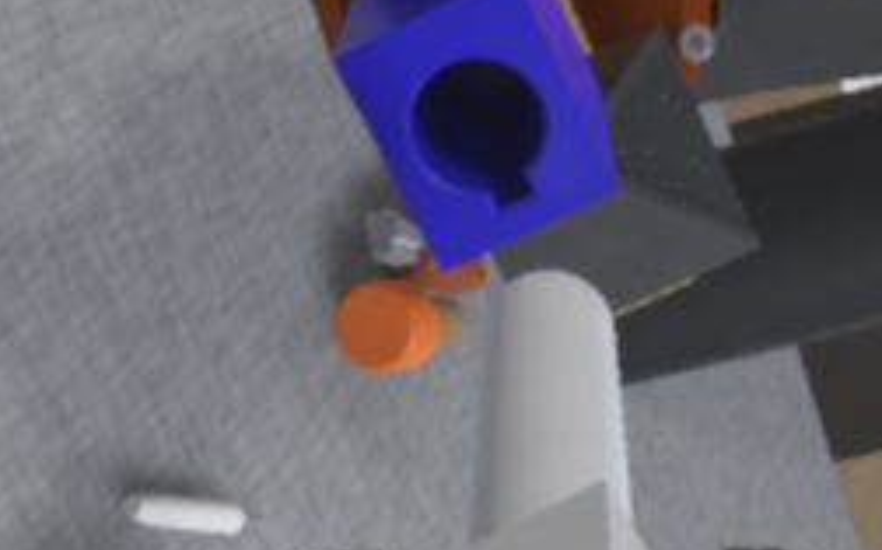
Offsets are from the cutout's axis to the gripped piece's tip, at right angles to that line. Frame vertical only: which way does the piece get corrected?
Toward the top
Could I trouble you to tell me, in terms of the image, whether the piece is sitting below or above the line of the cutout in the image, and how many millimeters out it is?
Below, 15.0 mm
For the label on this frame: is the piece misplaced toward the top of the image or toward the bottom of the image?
Bottom
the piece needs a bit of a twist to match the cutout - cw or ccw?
cw
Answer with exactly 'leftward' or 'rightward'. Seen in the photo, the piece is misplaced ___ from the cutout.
rightward
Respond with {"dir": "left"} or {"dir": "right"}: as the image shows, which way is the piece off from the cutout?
{"dir": "right"}
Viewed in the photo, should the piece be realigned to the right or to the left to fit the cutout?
Left
